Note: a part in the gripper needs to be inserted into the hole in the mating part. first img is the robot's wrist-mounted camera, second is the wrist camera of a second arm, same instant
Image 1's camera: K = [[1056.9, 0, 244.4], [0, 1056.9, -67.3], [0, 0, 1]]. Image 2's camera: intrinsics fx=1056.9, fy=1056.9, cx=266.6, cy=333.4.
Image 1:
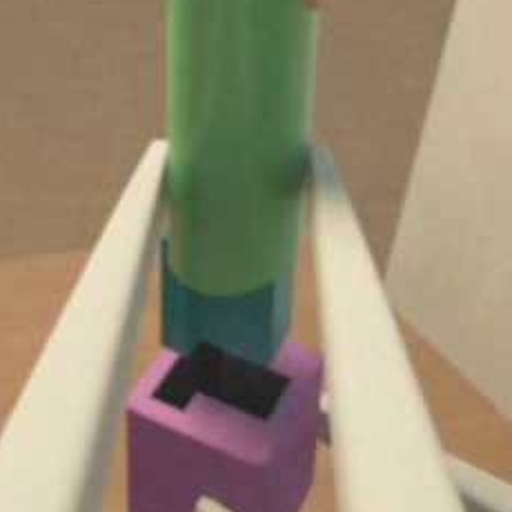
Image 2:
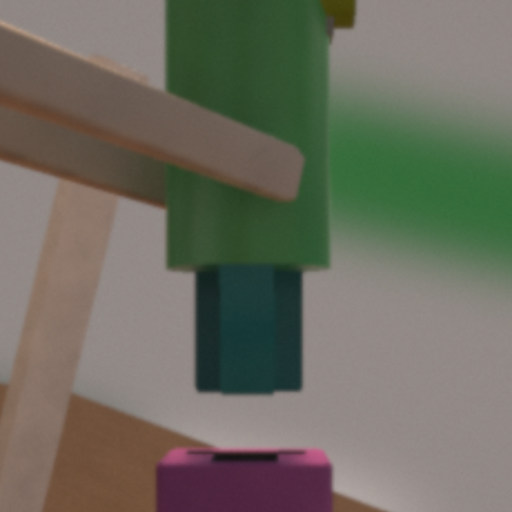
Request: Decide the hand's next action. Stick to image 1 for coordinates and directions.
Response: It's lined up and straight, so push it straight in.

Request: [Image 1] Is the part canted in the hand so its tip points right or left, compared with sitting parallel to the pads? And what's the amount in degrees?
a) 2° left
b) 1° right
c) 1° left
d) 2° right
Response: a

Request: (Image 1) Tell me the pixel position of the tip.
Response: [232, 332]

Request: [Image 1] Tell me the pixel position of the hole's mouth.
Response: [227, 377]

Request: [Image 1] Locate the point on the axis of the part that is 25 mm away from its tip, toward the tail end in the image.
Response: [237, 206]

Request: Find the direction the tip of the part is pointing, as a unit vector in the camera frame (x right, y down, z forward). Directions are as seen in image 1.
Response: [-0.03, 0.91, 0.42]

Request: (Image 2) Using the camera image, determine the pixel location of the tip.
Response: [248, 393]

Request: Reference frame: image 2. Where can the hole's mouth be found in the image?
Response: [245, 455]

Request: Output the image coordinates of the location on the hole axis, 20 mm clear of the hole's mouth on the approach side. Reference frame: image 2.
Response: [245, 323]

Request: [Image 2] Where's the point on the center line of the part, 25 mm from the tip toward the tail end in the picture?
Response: [247, 228]

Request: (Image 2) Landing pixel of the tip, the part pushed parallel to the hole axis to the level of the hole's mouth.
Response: [248, 455]

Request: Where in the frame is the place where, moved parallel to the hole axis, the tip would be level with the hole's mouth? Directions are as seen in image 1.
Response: [230, 376]

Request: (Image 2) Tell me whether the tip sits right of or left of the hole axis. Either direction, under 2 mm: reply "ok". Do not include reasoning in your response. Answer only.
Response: ok

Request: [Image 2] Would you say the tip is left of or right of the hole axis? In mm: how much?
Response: 0.5 mm right
